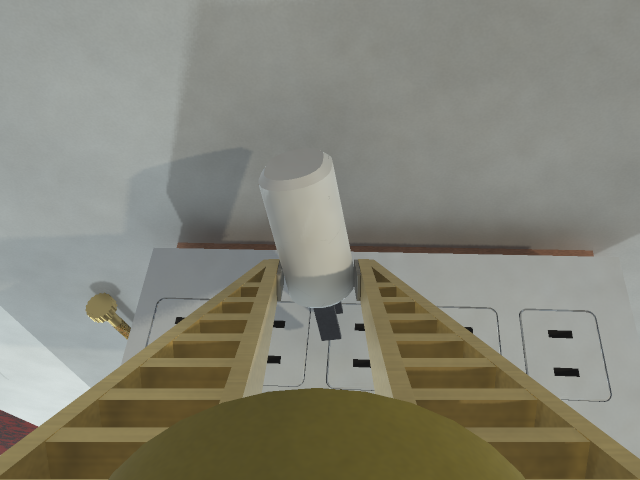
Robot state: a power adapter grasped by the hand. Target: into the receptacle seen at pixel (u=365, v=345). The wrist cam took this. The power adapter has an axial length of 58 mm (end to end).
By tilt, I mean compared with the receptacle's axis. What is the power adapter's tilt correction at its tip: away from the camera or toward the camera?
The tip needs 26° away from the camera.
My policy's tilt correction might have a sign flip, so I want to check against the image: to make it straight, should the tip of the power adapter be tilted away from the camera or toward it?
The tip should be tilted away from the camera.
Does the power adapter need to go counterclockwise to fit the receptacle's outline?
No
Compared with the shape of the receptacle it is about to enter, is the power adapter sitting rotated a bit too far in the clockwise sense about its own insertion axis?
No
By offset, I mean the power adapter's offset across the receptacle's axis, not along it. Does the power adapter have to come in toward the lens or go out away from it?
in
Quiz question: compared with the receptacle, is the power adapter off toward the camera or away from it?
Away from it
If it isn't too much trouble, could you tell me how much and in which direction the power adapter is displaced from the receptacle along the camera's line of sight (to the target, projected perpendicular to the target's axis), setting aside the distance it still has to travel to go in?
5 mm away from the camera
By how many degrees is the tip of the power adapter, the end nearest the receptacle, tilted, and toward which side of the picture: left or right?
5° to the right
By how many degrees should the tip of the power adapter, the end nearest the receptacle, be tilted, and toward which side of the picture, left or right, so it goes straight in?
5° to the left
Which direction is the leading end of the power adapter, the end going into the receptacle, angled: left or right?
right
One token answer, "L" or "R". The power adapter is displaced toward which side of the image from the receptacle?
L
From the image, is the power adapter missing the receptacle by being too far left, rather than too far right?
Yes
